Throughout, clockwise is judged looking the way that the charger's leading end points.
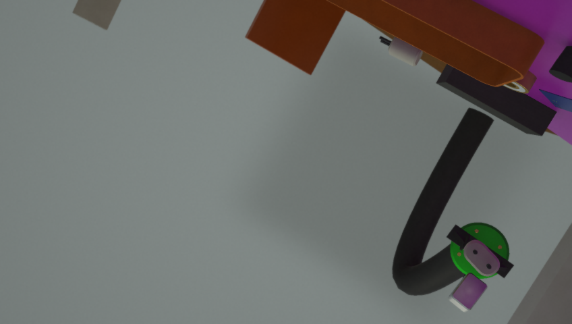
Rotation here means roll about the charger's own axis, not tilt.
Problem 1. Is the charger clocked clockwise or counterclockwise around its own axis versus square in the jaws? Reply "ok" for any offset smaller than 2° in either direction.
Counterclockwise
